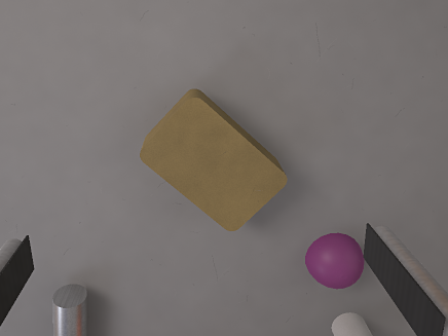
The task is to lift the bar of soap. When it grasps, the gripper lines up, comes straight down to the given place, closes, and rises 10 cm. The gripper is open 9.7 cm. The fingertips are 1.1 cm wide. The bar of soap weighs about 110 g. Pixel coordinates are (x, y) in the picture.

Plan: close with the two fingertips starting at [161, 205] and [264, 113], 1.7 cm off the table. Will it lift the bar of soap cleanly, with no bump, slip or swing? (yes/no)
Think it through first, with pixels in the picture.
Way in: clear.
The fingers overlap it by 0.9 cm from their tips.
Width at the pads: 5.7 cm
Once gripped, the pads press on it head-on.
Weight: about 110 g
Center of mass: [213, 160], 0.2 cm horizontally from the middle of where it's gripped
The pads can hold that.
Answer: yes
